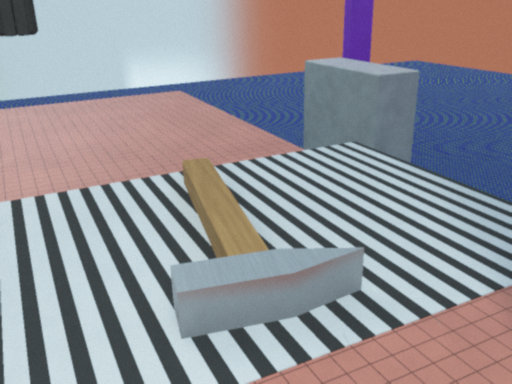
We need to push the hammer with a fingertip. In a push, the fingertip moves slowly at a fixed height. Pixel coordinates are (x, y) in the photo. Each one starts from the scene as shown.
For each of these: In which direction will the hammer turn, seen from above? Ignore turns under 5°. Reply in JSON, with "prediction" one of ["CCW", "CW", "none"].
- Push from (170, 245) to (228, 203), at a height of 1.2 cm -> {"prediction": "CW"}
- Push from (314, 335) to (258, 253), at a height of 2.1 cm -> {"prediction": "CCW"}
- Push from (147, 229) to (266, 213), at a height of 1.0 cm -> {"prediction": "CW"}
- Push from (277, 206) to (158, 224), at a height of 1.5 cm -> {"prediction": "CCW"}
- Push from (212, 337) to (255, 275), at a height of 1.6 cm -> {"prediction": "none"}
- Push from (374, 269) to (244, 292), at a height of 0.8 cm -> {"prediction": "CW"}
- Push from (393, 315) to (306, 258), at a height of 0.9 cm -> {"prediction": "CCW"}
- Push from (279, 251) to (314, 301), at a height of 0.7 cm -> {"prediction": "CW"}
